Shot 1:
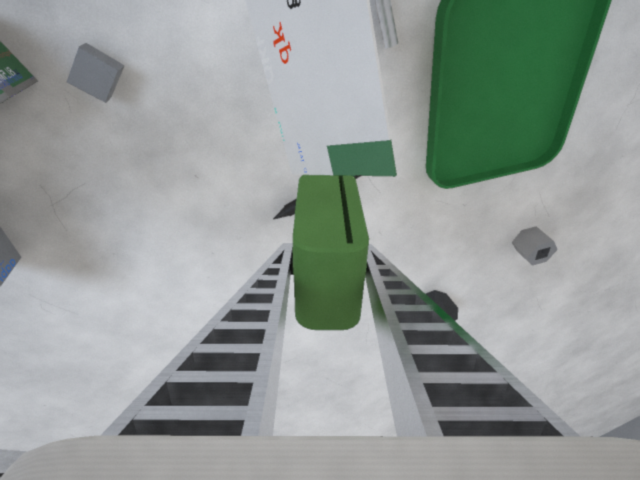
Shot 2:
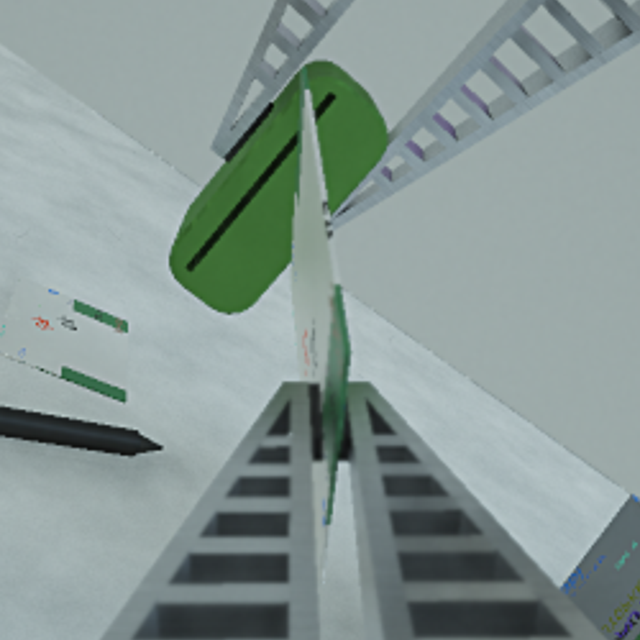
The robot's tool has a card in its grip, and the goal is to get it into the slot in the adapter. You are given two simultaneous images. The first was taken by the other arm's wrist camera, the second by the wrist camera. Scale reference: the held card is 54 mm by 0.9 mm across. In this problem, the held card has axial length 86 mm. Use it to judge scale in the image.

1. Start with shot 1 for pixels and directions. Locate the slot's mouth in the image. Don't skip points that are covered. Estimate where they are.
(344, 203)

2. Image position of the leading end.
(335, 175)

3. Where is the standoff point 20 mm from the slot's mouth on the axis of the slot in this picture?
(347, 152)

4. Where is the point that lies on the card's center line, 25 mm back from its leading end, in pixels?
(317, 96)

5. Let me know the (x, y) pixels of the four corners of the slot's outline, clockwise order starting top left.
(338, 174), (342, 175), (353, 242), (346, 242)

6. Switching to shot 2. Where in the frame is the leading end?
(297, 183)

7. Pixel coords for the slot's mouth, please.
(257, 185)

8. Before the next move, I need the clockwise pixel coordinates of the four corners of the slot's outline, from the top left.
(329, 92), (335, 98), (192, 271), (185, 266)

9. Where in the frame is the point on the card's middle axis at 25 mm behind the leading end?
(305, 250)

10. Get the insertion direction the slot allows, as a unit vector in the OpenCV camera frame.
[0.00, -0.43, 0.90]

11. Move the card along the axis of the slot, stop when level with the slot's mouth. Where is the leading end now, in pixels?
(297, 168)

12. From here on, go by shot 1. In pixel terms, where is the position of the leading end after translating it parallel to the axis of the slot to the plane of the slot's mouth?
(333, 214)

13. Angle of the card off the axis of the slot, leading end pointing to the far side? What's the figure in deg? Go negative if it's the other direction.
-10.9

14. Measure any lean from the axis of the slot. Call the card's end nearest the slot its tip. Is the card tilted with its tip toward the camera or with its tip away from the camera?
It's tilted 10.9° with its tip toward the camera.

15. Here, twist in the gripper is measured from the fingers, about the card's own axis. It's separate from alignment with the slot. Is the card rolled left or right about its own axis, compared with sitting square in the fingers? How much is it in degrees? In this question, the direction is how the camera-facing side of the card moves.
3.0 degrees left

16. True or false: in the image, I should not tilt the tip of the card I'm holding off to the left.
False

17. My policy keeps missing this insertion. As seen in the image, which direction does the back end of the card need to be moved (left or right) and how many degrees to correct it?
Right, 15.1 degrees

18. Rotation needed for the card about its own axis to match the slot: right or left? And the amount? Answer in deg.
38.0 degrees left

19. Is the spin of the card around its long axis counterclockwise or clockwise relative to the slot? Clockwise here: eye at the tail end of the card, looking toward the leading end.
Counterclockwise

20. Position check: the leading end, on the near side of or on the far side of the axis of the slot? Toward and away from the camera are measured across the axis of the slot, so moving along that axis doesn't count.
Near side

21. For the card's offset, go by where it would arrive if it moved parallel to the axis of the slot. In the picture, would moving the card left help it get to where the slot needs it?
No

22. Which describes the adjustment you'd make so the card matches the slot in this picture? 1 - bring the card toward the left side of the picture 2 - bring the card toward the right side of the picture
2
